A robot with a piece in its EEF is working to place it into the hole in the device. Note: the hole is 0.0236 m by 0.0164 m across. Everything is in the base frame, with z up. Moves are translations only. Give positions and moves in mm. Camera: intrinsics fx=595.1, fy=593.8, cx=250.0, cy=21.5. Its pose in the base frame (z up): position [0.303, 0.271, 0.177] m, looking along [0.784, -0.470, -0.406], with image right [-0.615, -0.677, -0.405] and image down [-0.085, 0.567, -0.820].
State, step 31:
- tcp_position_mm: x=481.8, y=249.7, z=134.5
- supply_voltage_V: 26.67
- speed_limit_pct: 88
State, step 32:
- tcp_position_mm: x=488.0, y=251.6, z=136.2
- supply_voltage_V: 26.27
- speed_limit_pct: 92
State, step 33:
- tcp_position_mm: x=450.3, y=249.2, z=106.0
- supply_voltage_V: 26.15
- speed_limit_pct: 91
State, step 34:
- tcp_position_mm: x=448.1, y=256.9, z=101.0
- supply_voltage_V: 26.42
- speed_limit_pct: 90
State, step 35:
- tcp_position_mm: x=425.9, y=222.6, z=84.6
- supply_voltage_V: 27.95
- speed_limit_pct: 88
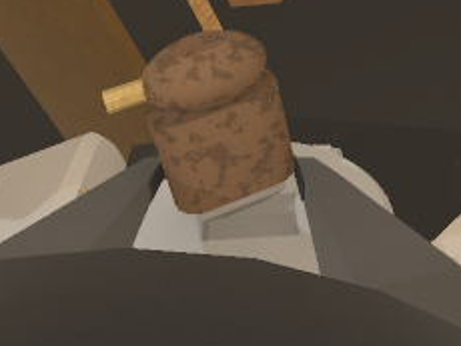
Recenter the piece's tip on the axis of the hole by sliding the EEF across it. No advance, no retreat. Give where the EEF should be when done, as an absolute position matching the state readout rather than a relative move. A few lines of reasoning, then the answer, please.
Now at x=425.9, y=222.6, z=84.6
Move by x=-4.4, y=0.9, z=-0.5
x: 425.9 - 4.4 = 421.5
y: 222.6 + 0.9 = 223.5
z: 84.6 - 0.5 = 84.1
Answer: x=421.5, y=223.5, z=84.1

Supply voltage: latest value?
27.95 V

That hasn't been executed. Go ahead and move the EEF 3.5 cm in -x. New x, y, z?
x=390.9, y=222.6, z=84.6

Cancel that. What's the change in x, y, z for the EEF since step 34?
x=-22.2, y=-34.3, z=-16.4
